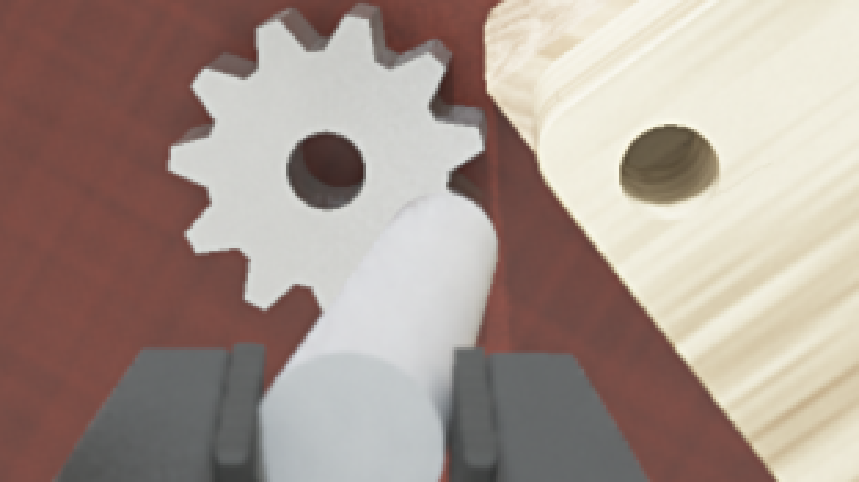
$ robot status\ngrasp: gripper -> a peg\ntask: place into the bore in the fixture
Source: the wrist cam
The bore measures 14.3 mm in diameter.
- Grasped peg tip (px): [440, 249]
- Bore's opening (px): [669, 172]
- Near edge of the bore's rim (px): [662, 124]
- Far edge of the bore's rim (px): [677, 220]
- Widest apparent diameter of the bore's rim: 102 px
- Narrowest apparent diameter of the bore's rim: 96 px
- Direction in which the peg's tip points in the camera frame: [0.06, -0.05, 1.00]
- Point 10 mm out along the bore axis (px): [678, 195]
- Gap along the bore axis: 46 mm
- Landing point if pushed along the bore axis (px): [445, 135]
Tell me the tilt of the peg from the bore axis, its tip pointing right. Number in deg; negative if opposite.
2
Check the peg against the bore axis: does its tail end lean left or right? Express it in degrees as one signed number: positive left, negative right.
2
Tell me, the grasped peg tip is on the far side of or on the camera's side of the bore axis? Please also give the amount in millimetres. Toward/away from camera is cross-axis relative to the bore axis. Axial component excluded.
Camera's side, 11 mm
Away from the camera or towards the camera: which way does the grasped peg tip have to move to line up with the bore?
Away
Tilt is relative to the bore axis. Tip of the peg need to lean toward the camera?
Yes
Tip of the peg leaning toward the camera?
No
